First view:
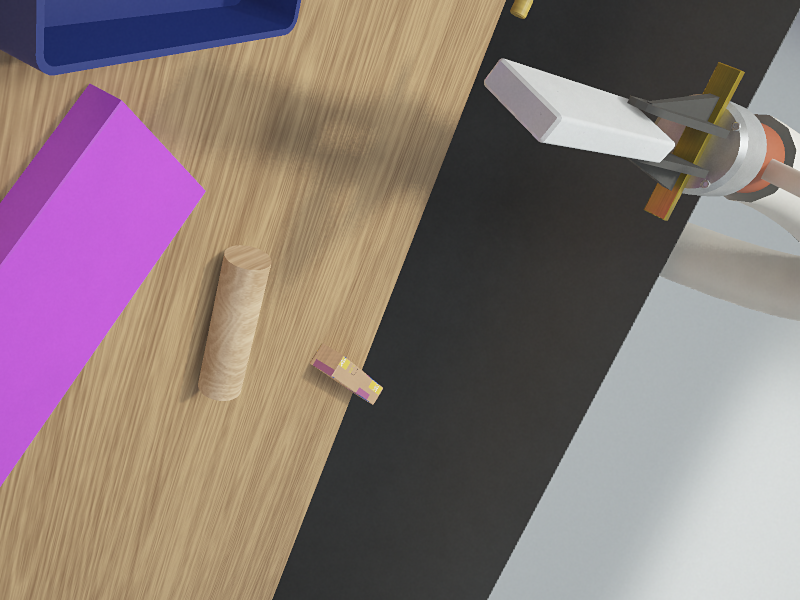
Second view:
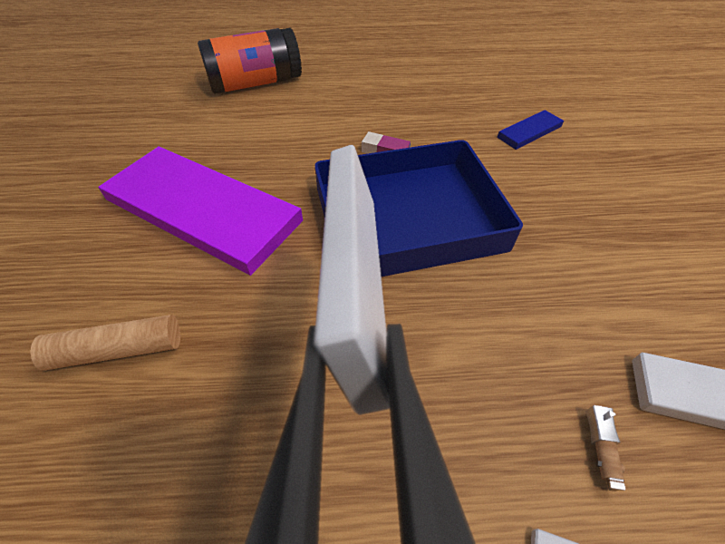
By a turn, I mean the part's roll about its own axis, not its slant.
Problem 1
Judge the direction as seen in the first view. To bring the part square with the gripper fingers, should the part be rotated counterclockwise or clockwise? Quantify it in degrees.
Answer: 17.5° counterclockwise

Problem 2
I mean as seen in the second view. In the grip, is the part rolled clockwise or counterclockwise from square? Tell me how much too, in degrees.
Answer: 17.5° counterclockwise

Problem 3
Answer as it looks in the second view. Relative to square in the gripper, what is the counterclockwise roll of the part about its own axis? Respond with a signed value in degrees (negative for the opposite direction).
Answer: 17.5
